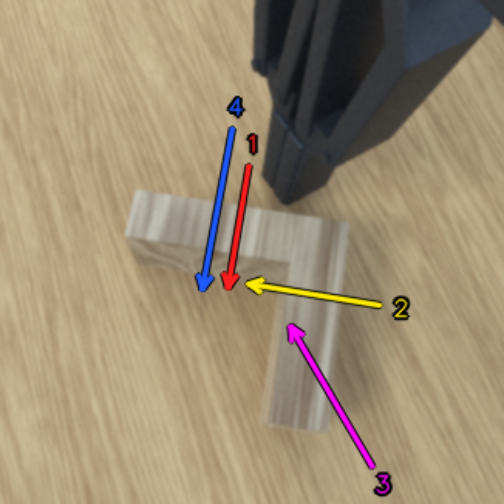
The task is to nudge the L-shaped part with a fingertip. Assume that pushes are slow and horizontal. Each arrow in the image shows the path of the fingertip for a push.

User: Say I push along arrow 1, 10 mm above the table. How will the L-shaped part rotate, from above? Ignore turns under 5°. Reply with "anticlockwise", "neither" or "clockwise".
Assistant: anticlockwise
